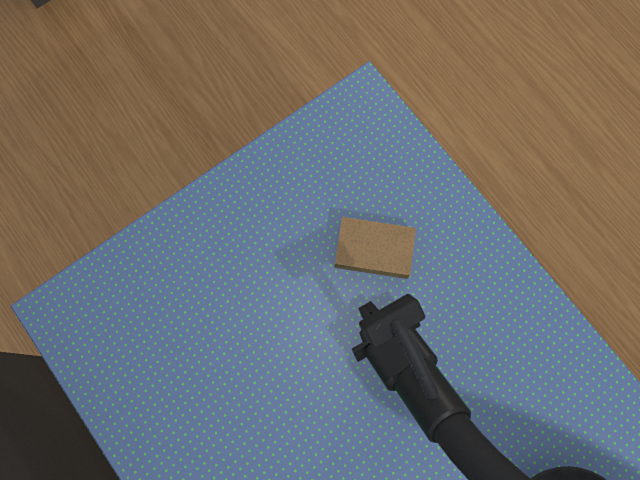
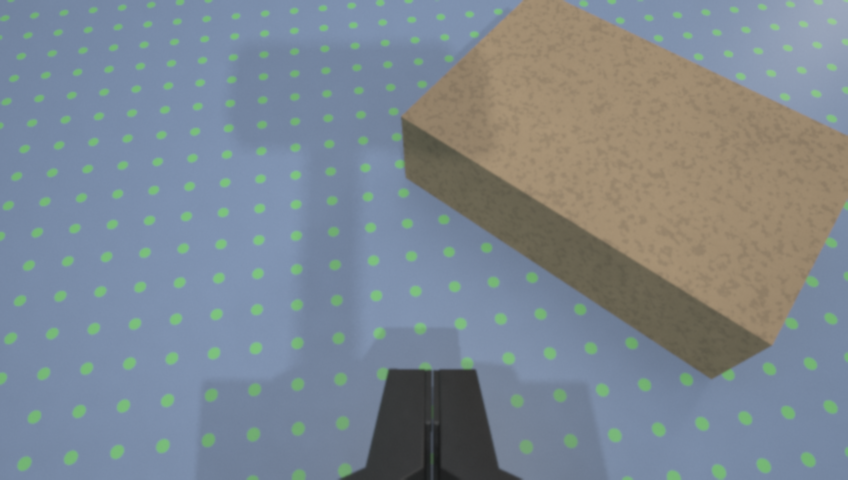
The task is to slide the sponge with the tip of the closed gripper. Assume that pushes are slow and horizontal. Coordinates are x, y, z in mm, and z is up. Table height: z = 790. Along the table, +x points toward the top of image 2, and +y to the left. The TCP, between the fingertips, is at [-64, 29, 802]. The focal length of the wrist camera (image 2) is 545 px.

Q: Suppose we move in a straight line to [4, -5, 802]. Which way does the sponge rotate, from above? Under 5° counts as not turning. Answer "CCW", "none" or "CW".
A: CW
